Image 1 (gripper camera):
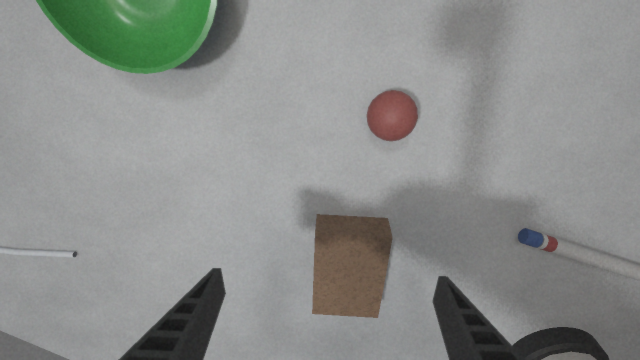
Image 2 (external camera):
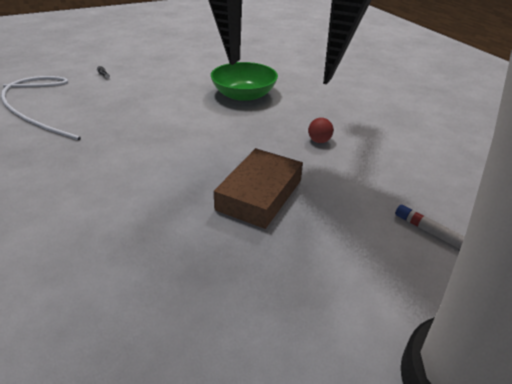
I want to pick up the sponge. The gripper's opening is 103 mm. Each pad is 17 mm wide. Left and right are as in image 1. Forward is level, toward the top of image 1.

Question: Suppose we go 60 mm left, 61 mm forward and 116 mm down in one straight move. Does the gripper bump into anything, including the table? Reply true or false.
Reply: true
